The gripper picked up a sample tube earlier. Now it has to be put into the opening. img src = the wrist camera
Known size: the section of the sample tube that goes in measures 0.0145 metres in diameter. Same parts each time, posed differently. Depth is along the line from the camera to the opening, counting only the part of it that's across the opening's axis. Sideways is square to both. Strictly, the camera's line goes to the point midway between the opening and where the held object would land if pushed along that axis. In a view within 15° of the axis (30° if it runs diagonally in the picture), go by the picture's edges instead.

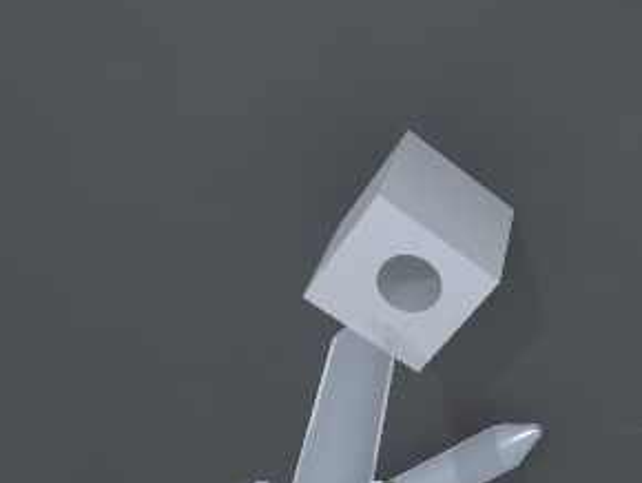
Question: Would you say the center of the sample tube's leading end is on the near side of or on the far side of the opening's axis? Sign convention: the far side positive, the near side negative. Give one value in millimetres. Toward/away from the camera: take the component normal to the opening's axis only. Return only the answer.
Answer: 8.5
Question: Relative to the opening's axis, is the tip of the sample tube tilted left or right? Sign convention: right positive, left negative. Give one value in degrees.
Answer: -5
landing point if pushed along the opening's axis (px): (376, 303)

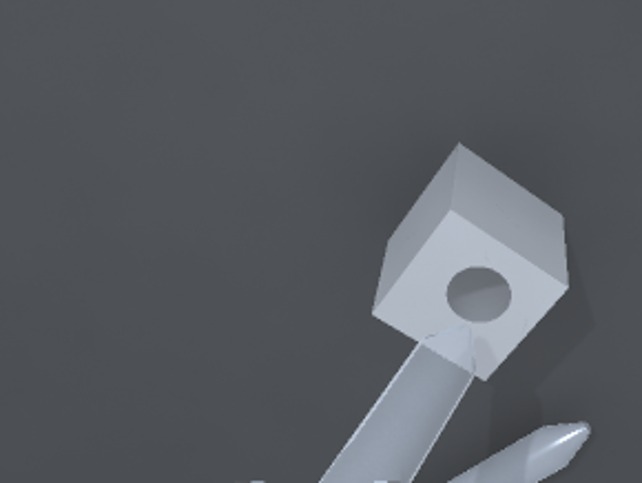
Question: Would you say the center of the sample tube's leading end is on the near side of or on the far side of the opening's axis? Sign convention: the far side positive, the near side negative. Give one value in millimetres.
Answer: 2.7
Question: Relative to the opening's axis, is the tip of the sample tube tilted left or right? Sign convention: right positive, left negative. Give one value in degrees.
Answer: 17
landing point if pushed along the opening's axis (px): (467, 303)

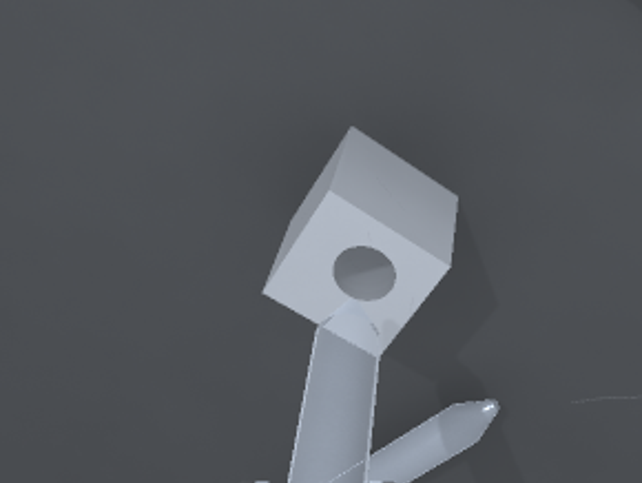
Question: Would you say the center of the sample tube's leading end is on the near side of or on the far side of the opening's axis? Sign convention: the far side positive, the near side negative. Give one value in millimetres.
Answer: -2.5
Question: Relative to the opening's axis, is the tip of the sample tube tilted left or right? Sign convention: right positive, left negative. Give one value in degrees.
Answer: -3
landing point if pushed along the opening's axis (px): (363, 264)

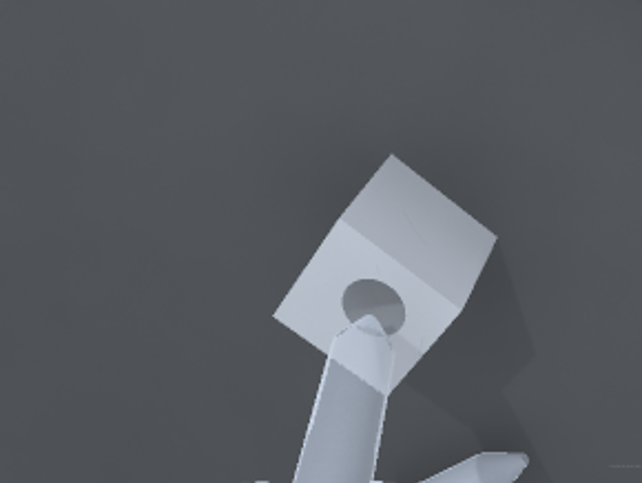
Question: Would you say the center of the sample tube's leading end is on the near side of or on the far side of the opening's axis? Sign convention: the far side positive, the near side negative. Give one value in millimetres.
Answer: 1.6
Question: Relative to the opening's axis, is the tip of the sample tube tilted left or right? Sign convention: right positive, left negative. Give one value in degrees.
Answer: -11
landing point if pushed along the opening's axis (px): (374, 314)

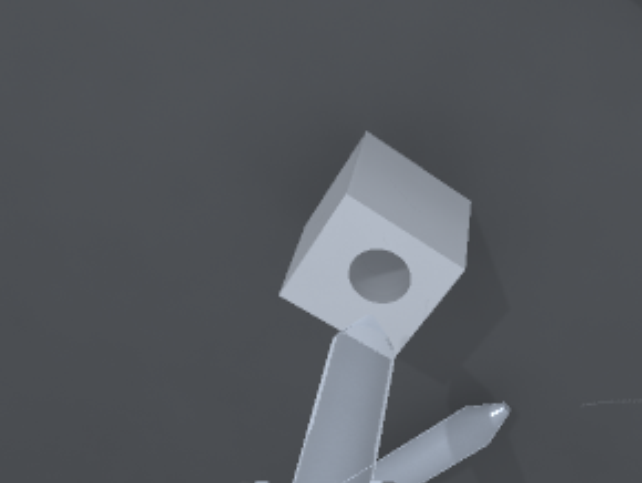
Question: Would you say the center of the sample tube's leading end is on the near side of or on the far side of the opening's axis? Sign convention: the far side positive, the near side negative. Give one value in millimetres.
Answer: 0.0
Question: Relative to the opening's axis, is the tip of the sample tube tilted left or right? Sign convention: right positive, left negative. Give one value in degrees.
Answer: 0
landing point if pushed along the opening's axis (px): (379, 276)

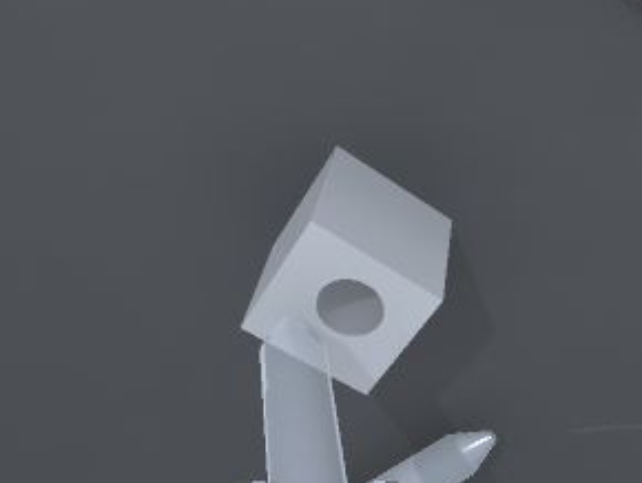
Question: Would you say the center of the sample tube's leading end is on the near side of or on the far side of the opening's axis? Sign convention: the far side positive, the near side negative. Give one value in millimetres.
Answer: 8.1
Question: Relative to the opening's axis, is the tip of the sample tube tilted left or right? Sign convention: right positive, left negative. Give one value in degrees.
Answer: -13
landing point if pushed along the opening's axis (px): (291, 319)

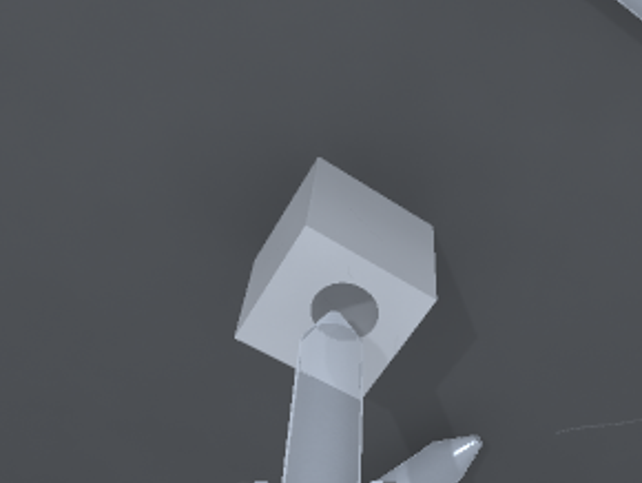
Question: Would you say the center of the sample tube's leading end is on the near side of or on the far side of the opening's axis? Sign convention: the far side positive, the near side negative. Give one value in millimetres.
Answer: 1.6
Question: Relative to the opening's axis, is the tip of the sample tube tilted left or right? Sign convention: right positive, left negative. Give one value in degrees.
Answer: -1
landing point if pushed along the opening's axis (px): (334, 316)

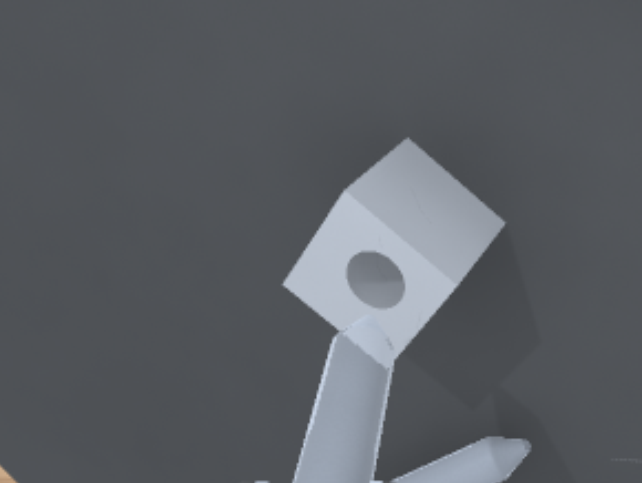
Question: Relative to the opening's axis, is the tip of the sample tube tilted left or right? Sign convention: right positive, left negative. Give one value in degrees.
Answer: -15
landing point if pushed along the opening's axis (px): (393, 294)
